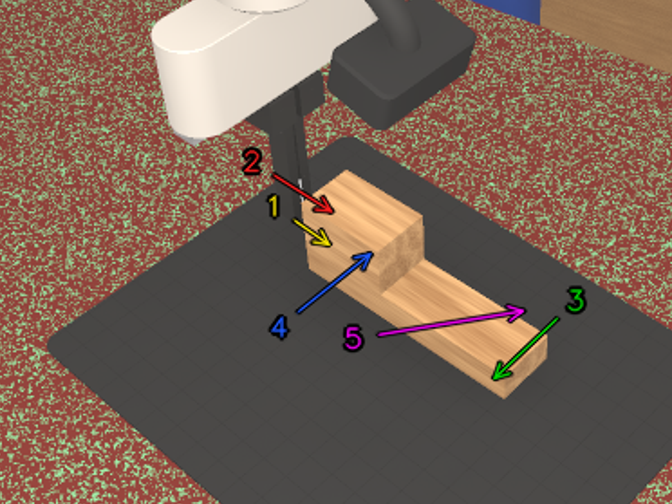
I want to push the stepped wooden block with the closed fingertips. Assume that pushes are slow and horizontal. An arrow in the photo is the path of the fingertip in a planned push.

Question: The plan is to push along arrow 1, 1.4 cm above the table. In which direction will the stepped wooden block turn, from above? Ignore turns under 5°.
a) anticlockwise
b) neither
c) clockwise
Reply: b
